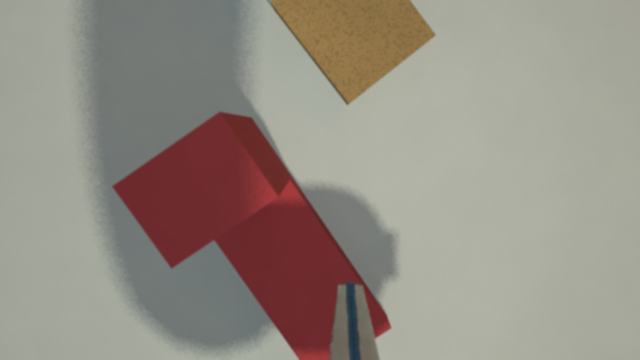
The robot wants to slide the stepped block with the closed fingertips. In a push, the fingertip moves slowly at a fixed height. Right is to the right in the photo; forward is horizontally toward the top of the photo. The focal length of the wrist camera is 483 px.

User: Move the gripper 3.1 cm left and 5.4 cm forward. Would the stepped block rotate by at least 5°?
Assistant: Yes

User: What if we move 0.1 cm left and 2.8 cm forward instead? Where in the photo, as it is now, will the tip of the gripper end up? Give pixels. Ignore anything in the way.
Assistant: [346, 207]

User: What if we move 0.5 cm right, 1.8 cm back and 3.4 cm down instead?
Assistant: [357, 311]

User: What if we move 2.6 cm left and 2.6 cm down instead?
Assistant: [272, 271]

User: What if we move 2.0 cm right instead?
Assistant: [412, 296]

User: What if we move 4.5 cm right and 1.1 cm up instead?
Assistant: [507, 309]
